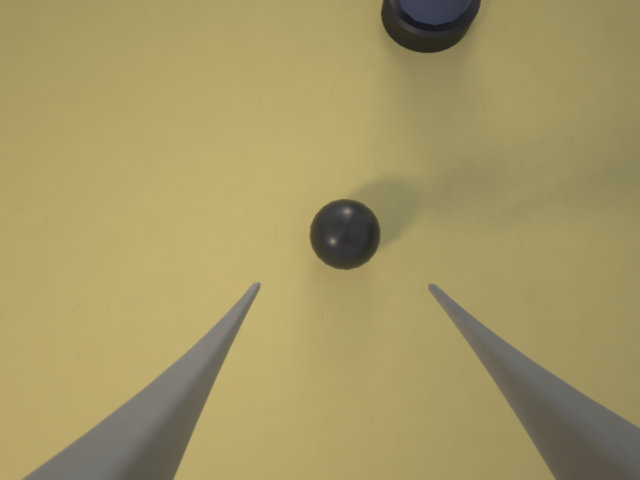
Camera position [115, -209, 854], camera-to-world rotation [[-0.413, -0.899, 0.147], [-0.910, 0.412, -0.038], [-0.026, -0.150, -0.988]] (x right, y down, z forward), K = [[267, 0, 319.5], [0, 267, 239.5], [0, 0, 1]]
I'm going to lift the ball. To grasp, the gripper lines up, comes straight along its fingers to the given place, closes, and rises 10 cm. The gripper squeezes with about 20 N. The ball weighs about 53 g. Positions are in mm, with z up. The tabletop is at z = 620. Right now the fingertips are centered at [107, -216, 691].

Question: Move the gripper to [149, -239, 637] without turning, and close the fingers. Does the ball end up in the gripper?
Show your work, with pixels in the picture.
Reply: Open fingertips: [282, 226] and [404, 227]
Their height above the table: 17 mm
Way in: clear.
The fingers overlap it by 41 mm from their tips.
Width at the pads: 54 mm
Once gripped, the pads press on it head-on.
Weight: about 53 g
Center of mass: [344, 234]
The pads can hold that.
Answer: Yes.

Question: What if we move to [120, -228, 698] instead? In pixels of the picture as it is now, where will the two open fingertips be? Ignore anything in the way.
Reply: [267, 257] and [441, 258]

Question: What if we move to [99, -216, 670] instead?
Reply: [272, 296] and [422, 297]
